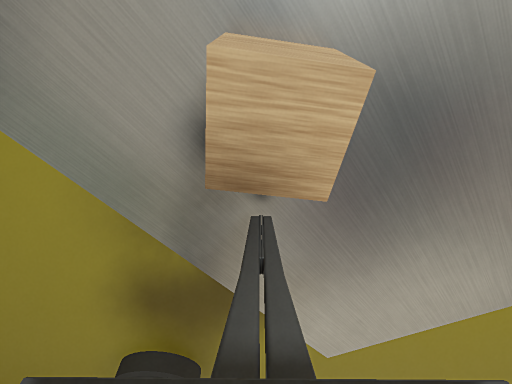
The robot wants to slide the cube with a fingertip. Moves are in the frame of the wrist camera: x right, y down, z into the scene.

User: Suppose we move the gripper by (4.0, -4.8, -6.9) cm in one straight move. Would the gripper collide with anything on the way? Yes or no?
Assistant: Yes

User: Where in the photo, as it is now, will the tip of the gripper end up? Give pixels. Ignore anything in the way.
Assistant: (422, 71)

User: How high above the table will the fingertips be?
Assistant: 4.1 cm
